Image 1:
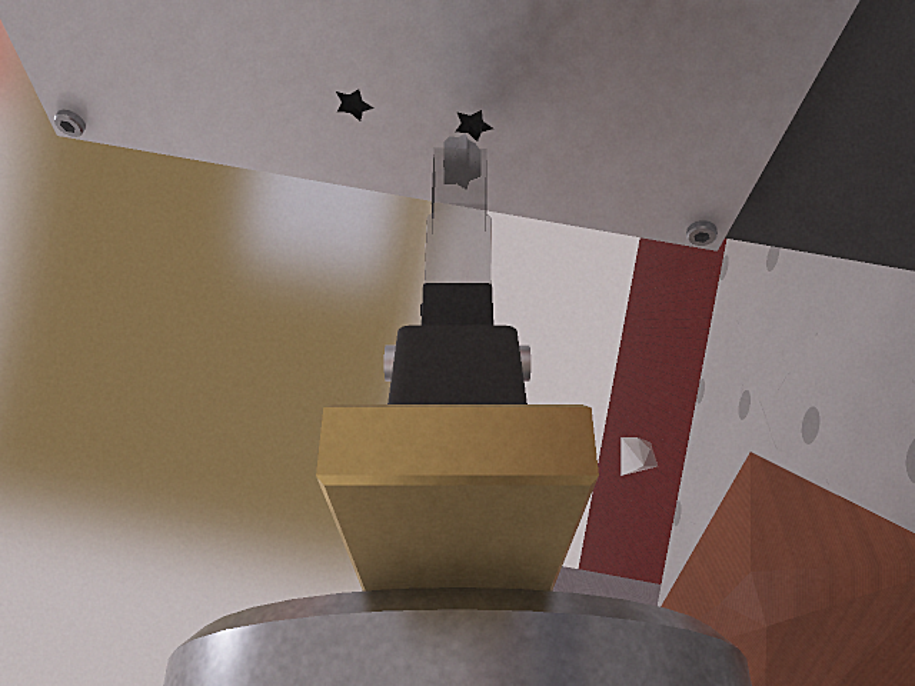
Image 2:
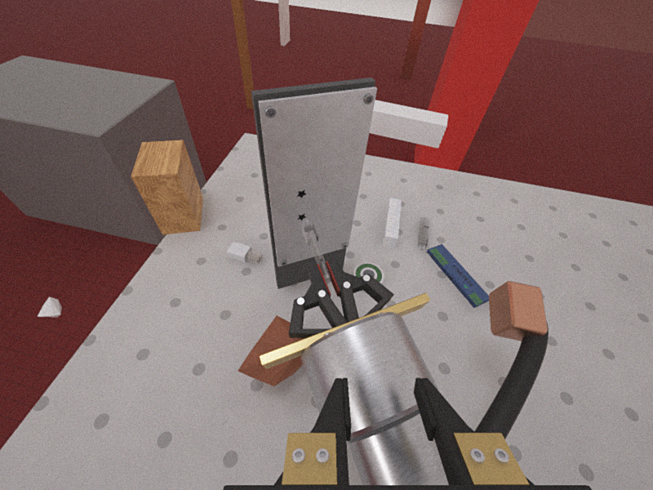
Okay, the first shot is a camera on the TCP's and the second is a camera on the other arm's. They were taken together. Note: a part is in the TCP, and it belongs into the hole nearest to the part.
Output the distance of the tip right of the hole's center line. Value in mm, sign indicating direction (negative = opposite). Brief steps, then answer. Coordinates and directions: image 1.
Tip at (460, 142), hole at (472, 125)
Gap along the axis ≈ 6.4 mm
Pushed straight in, it lands at (466, 121)
Its miss has a component of 7.5 px left
Scale that way ≈ 4.95 px/mm
Offset = 7.5 / 4.95 = 1.5 mm
Final answer: -1.5
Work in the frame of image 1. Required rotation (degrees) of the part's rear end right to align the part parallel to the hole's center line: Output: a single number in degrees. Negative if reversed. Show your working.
Tip at (460, 142)
30 mm back along its center line: (458, 264)
If it were straight, that would be at (433, 258)
The difference has a component of 25.5 px right
At about 5.69 px/mm, that's 25.5 / 5.69 = 4.5 mm
Its rear end leans asin(4.5 / 30) = 9° that way, so its tip points left
Final answer: -9
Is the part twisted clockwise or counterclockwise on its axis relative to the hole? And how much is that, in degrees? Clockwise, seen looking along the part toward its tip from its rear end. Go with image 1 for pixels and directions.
Counterclockwise, 4°
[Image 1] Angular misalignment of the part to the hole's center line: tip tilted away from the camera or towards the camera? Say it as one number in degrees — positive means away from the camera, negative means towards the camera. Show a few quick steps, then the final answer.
If it were straight, the part would be seen about 42° from end-on
It's seen about 44° from end-on
Its rear end leans 44 - 42 = 2° away from the camera, so its tip points towards the camera
Final answer: -2
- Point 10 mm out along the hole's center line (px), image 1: (465, 159)
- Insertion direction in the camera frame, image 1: [0.16, -0.82, 0.54]
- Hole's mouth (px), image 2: (301, 217)
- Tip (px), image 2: (305, 221)
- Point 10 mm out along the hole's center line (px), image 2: (305, 225)
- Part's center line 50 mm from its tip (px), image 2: (325, 275)
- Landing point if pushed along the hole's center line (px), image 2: (302, 215)
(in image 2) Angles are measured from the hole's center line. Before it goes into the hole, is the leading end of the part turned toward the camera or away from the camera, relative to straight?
toward
